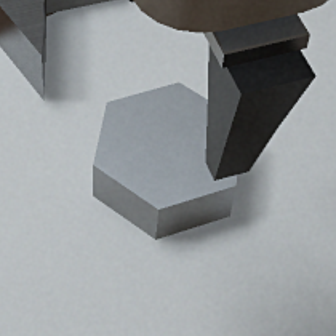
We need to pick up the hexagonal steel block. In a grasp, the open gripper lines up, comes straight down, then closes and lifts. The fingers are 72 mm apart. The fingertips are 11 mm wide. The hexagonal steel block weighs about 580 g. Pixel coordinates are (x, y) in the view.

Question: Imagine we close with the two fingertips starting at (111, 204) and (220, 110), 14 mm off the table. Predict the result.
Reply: It's held firmly, and lifts cleanly.
